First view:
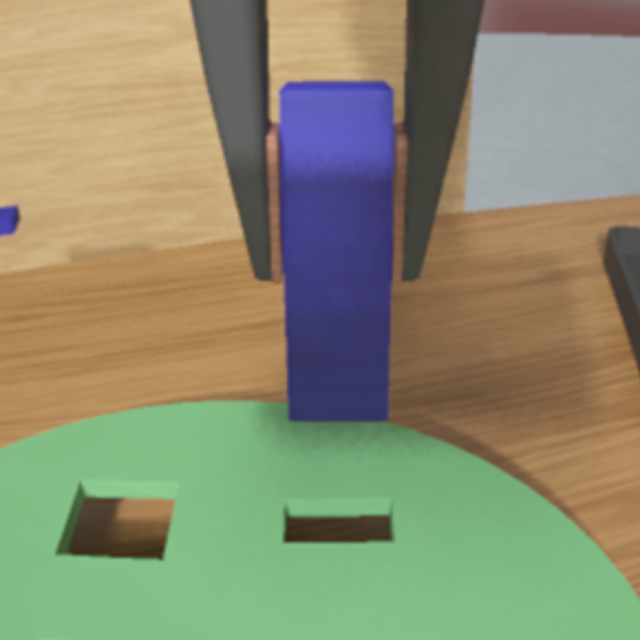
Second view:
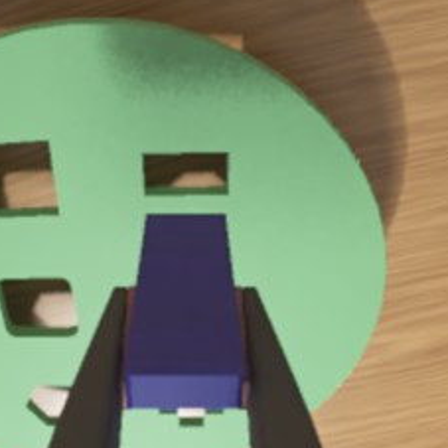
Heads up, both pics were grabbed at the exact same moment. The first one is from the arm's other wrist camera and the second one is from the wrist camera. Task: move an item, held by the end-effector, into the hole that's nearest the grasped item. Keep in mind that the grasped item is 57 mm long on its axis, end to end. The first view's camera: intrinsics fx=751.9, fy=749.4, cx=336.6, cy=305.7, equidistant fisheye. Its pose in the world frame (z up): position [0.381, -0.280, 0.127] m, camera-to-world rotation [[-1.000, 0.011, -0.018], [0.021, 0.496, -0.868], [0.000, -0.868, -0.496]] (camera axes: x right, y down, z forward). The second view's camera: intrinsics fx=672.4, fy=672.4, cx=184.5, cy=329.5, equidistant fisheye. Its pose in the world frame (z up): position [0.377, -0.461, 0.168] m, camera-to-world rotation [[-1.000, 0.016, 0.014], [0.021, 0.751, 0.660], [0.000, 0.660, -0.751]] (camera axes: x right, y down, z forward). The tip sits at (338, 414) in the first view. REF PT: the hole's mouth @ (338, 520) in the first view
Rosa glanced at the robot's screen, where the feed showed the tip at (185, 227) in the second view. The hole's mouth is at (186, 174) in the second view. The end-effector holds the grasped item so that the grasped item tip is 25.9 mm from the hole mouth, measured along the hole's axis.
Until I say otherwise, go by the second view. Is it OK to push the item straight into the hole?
No. Swing the item's rear end 9° away from the camera, pivoting on its tip. Then push it straight in.
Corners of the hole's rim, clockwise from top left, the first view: (284, 499), (390, 497), (395, 541), (282, 543)
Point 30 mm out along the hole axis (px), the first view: (338, 398)
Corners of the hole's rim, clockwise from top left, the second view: (141, 153), (229, 151), (229, 195), (144, 196)
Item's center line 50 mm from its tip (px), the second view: (184, 365)
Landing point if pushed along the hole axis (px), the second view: (185, 171)
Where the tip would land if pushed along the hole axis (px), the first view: (338, 517)
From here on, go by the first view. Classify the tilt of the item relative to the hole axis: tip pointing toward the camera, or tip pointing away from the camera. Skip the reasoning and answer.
Toward
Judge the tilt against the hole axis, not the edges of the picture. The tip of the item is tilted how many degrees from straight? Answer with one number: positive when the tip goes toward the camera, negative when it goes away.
+9°
